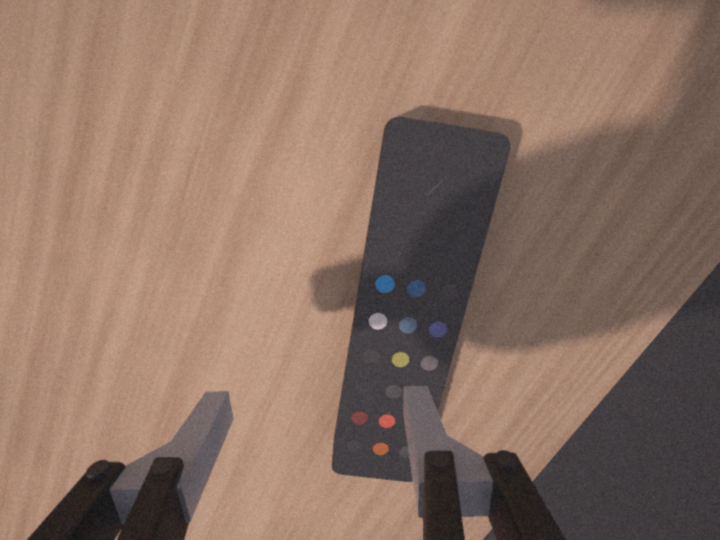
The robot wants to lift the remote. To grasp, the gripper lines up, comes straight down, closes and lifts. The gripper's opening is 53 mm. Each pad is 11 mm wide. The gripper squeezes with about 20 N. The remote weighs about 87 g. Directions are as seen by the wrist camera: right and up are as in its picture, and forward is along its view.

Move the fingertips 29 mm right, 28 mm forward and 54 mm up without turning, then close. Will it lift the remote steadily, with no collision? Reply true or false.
false

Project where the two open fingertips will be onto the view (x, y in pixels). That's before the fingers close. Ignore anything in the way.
(331, 239) and (471, 234)

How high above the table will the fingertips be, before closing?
10 mm

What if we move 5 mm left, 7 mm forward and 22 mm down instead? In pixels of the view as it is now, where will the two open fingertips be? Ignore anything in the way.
(222, 466) and (385, 462)

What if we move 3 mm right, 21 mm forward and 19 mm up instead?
(259, 332) and (406, 328)

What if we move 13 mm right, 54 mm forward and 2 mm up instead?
(301, 358) and (420, 355)

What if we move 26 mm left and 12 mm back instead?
(125, 420) and (315, 415)

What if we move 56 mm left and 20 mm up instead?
(48, 341) and (219, 336)

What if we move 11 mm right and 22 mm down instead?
(265, 477) and (437, 473)

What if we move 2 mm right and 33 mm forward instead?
(264, 377) and (400, 373)
